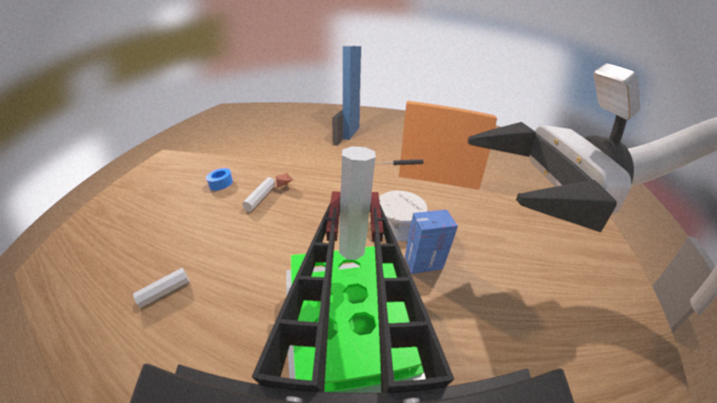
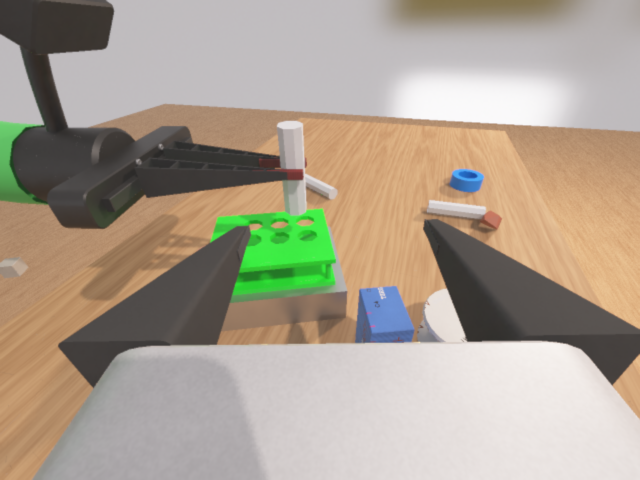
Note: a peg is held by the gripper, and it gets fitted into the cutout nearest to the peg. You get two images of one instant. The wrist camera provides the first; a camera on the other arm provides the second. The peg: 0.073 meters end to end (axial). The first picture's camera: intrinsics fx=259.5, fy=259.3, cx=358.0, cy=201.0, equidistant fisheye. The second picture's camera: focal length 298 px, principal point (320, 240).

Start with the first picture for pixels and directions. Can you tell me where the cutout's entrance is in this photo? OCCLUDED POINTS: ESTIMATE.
(349, 267)
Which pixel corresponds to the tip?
(351, 250)
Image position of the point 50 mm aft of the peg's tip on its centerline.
(356, 189)
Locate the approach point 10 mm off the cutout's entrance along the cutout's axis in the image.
(349, 259)
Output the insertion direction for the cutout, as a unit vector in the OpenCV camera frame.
[-0.02, 0.82, 0.57]
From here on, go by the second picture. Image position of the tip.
(295, 209)
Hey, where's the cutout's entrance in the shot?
(307, 235)
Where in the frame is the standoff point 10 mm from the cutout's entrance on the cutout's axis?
(306, 226)
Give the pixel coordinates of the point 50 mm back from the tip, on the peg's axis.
(292, 155)
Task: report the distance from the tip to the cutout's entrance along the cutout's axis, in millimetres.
28.7 mm
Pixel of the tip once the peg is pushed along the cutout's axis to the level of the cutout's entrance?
(298, 236)
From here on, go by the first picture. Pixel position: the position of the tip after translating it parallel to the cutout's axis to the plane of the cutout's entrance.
(351, 275)
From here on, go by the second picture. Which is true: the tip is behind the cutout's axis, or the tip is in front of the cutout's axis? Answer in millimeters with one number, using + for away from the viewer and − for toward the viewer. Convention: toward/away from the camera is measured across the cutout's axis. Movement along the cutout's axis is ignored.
-0.3
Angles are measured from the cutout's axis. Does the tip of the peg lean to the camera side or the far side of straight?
It leans to the far side, by 3°.
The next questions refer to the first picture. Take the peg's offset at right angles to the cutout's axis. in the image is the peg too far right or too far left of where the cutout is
too far right
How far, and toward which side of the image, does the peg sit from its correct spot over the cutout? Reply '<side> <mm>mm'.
right 1.4mm
